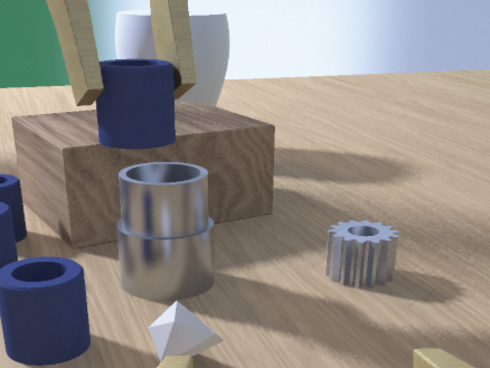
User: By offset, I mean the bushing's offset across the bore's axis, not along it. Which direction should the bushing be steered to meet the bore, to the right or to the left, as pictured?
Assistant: It should be steered to the right.

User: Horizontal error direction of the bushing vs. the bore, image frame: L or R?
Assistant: L
